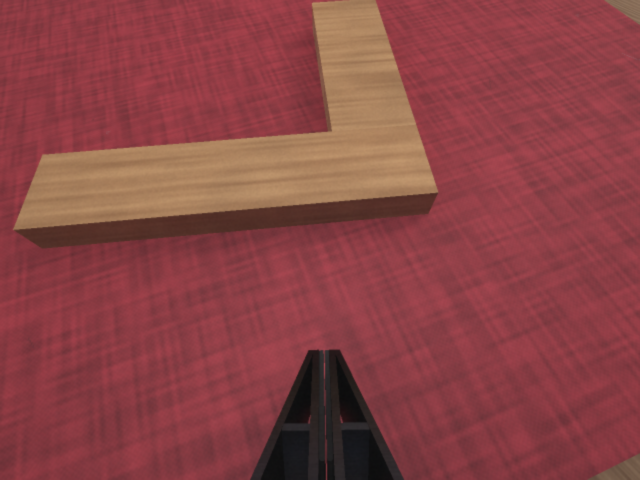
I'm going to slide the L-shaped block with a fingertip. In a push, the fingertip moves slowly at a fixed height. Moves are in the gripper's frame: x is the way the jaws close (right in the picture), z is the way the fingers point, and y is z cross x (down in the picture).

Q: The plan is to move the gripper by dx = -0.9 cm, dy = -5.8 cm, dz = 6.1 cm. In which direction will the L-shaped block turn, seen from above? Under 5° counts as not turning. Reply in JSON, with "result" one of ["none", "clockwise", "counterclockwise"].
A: {"result": "none"}

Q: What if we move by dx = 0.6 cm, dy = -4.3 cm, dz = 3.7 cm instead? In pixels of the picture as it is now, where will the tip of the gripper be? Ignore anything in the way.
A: [340, 180]

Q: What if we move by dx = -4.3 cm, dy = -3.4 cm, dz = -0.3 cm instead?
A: [117, 250]
